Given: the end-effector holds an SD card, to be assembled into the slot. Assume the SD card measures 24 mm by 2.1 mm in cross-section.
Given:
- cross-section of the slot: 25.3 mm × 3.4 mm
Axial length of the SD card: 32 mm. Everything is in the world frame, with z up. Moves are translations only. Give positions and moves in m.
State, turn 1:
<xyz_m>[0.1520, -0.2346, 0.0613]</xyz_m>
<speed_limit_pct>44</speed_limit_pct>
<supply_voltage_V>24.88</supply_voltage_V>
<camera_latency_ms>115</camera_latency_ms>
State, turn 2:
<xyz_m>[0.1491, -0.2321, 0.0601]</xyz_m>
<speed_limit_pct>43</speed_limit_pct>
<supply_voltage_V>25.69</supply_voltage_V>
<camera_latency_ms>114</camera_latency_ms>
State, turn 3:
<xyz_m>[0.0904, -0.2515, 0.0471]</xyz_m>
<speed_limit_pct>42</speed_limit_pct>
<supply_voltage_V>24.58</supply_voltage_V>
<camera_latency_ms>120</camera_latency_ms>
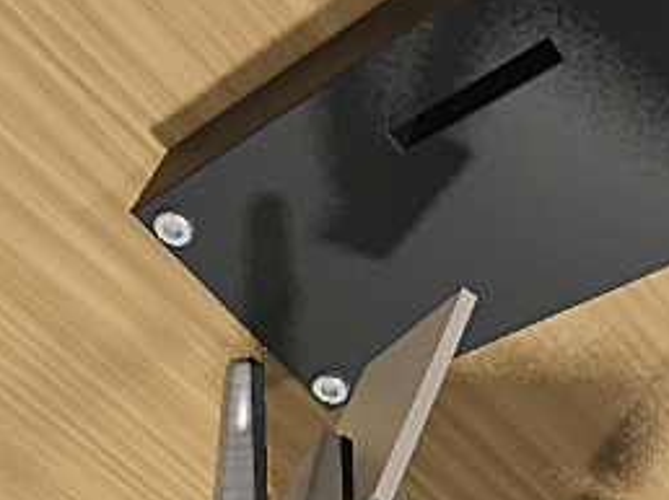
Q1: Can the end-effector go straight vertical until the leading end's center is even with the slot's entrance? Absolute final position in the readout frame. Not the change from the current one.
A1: [0.0904, -0.2515, 0.0251]
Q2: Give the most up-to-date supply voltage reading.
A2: 24.58 V
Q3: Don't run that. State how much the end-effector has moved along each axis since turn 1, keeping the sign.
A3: [-0.0616, -0.0169, -0.0142]
